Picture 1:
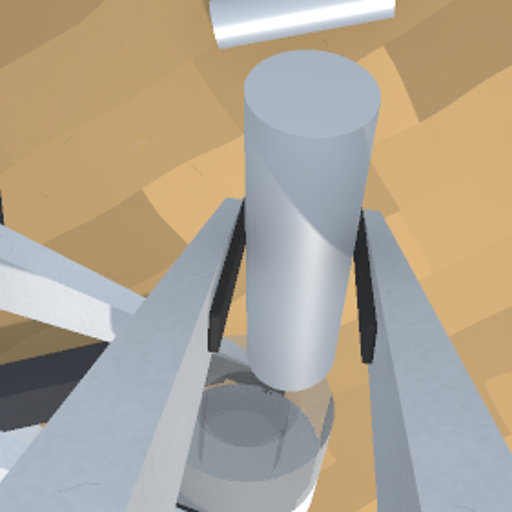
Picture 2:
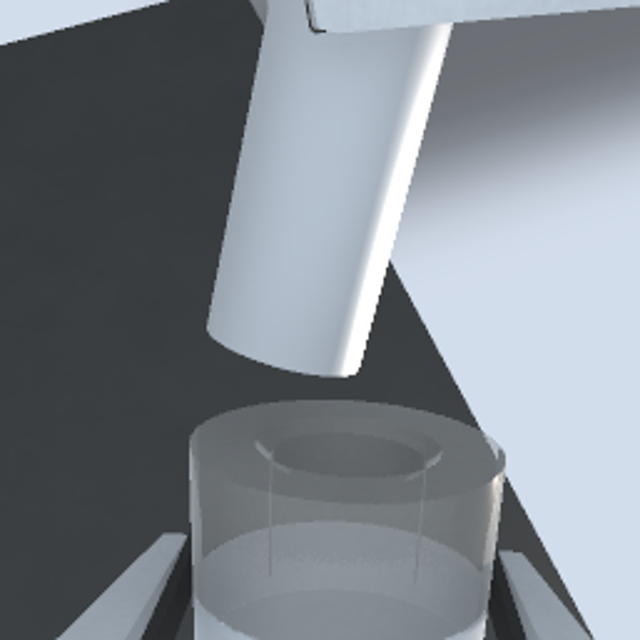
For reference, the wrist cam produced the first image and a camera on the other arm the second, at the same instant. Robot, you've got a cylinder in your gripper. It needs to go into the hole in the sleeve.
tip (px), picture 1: (291, 351)
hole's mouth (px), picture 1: (246, 401)
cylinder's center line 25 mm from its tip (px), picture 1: (298, 265)
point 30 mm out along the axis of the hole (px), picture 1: (265, 277)
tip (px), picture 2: (284, 346)
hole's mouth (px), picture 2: (349, 444)
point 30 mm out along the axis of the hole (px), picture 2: (366, 105)
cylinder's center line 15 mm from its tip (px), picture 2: (320, 189)
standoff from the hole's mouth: 8.1 mm
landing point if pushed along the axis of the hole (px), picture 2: (283, 425)
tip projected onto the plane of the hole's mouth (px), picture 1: (285, 380)
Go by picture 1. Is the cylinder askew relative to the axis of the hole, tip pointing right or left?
right
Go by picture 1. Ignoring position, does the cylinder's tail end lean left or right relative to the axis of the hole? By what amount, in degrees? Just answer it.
4° left
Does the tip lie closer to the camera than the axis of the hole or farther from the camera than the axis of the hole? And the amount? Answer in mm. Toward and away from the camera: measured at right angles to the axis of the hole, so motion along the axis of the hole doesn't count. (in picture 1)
5.8 mm farther
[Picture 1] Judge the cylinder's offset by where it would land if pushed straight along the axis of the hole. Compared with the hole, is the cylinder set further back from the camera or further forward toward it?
Further back
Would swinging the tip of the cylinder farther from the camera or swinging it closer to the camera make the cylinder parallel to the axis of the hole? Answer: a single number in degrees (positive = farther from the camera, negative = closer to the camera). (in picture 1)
-12
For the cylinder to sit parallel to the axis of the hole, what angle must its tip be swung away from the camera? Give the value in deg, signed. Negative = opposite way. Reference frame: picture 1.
-12
